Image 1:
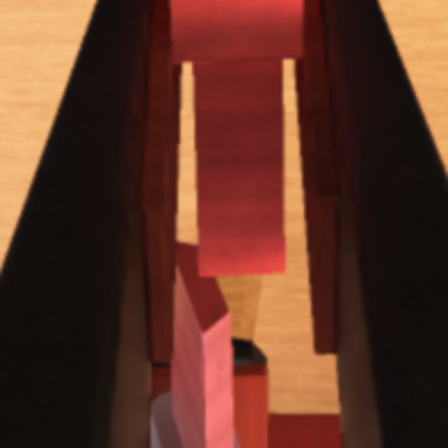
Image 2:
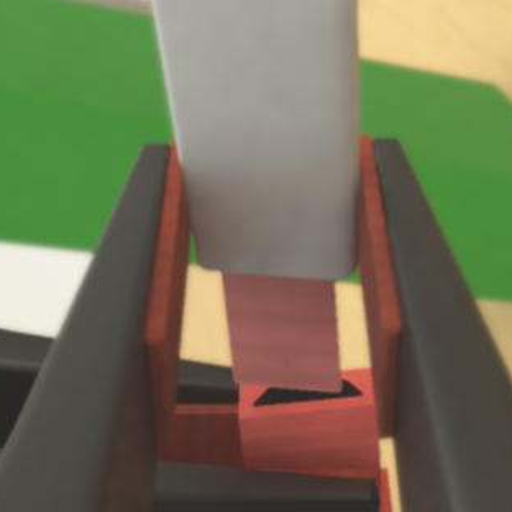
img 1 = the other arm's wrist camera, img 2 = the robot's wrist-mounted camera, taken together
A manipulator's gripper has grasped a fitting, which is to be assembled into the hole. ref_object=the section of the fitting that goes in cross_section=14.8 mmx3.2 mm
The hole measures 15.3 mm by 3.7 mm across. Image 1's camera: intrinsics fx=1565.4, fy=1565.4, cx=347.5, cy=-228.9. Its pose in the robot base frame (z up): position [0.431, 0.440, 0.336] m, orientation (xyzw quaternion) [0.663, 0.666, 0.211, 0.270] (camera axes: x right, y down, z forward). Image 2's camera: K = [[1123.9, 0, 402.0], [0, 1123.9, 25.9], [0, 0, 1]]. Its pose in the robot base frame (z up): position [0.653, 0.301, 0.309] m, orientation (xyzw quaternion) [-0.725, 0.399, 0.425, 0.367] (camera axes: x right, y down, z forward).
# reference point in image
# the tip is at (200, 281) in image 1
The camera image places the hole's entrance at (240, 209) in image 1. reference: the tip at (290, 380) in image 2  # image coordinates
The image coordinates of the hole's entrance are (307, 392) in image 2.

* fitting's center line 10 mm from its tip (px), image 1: (202, 371)
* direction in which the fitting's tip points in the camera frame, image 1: [0.01, -0.95, -0.32]
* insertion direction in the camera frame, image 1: [0.01, -0.95, -0.32]
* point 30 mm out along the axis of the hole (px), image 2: (293, 214)
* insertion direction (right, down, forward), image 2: [0.03, 0.90, 0.43]
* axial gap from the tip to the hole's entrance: 6.0 mm
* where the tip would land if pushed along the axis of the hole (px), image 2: (293, 413)
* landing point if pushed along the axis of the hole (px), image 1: (198, 225)

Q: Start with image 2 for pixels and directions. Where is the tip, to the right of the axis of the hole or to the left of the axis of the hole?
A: left

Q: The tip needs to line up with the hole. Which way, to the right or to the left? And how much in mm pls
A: 2.3 mm right

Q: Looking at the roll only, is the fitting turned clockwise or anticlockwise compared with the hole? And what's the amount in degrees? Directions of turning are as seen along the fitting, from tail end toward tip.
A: 14 deg clockwise

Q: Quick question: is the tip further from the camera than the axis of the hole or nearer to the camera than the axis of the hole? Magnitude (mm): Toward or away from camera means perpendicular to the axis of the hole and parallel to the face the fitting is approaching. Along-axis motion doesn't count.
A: 3.8 mm nearer
